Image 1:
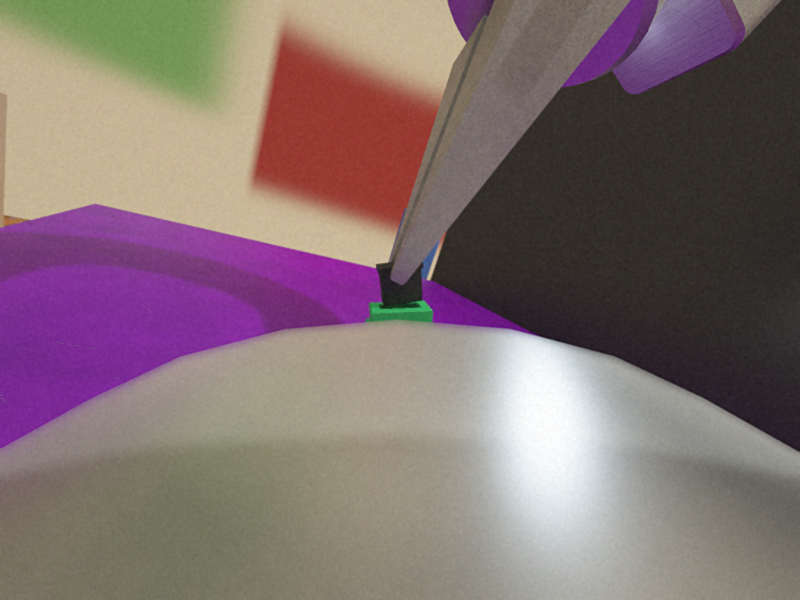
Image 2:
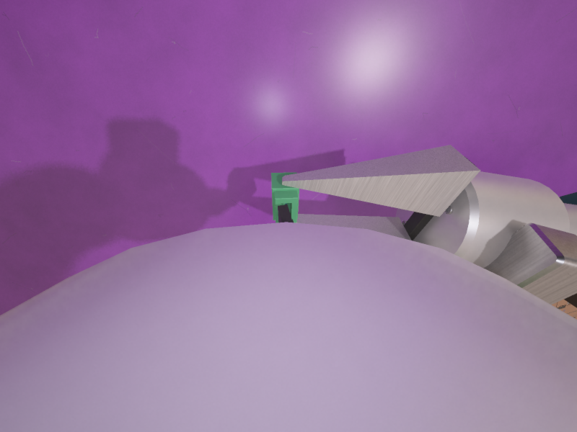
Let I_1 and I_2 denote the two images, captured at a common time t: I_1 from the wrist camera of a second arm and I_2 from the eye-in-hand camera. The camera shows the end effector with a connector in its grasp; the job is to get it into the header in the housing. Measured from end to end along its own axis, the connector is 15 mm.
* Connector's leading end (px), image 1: [401, 301]
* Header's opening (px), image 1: [399, 306]
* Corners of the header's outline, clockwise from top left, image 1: [378, 304], [418, 303], [421, 307], [380, 309]
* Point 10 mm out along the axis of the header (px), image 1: [400, 280]
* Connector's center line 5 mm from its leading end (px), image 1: [401, 289]
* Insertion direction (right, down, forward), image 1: [-0.01, 0.96, 0.27]
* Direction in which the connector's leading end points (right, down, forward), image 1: [0.07, 0.90, 0.43]
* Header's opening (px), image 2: [286, 213]
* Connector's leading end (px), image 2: [282, 213]
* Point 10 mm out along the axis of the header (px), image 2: [287, 225]
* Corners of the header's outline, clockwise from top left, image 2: [281, 203], [291, 203], [291, 222], [281, 222]
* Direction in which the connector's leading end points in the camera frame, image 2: [-0.22, -0.75, 0.63]
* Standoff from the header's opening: 1 mm
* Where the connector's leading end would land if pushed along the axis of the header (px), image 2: [282, 212]
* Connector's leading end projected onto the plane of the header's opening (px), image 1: [401, 304]

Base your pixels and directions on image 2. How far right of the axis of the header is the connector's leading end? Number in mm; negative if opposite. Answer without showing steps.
-2

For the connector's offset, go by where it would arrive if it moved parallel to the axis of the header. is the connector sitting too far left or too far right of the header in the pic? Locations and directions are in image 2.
too far left

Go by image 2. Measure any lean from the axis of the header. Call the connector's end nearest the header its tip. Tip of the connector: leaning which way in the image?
Left

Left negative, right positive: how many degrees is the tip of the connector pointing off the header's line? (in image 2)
-8°

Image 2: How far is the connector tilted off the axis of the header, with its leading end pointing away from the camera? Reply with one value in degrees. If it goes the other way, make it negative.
-6

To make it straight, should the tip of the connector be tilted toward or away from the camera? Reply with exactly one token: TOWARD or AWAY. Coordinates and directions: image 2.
AWAY

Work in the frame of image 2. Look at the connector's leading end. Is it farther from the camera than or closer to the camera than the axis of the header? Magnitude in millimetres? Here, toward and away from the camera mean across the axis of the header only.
1 mm closer

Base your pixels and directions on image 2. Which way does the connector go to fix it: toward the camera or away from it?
Away from the camera, 1 mm.

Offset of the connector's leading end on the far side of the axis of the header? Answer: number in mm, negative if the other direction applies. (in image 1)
2
